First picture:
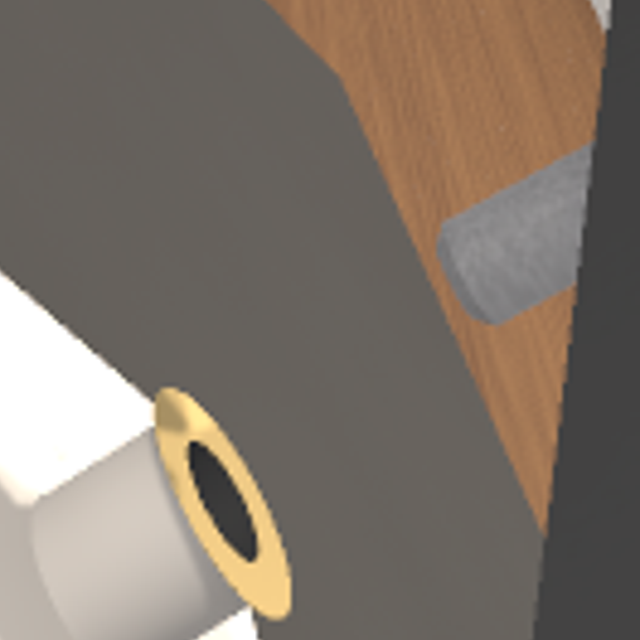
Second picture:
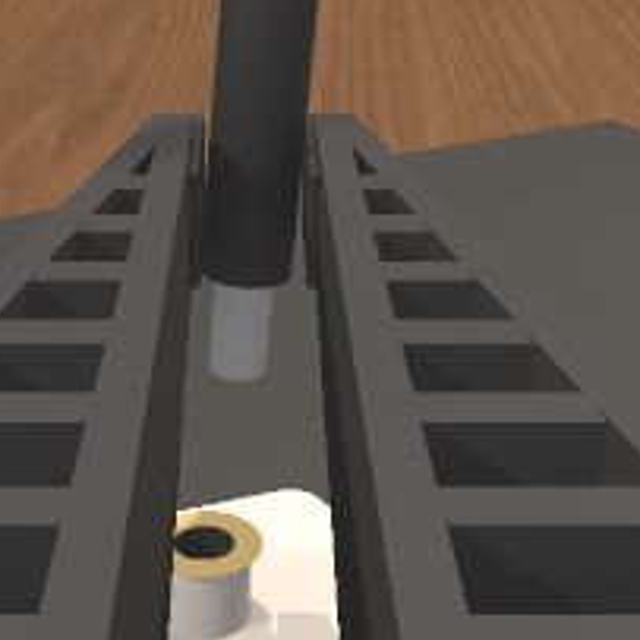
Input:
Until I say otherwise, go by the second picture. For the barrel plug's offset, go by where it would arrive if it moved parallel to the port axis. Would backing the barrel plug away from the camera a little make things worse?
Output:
Yes
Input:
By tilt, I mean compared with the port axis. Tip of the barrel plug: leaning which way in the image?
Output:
Left
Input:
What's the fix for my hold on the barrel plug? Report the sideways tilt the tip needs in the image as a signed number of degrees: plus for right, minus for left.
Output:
4°
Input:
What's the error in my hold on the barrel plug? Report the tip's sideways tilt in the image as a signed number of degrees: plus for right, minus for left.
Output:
-4°
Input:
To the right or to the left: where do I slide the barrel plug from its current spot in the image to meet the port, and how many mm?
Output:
To the left, 3.1 mm
